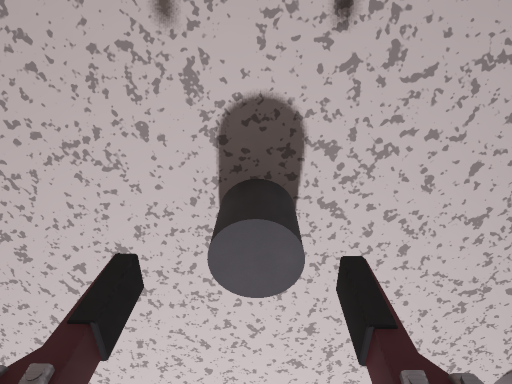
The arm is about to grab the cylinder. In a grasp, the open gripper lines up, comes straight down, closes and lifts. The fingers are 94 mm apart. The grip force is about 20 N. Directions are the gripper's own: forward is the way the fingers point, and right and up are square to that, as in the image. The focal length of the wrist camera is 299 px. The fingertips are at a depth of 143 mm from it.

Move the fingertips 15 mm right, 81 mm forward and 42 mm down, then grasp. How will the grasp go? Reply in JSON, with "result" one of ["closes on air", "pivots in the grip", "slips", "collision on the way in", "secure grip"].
{"result": "secure grip"}
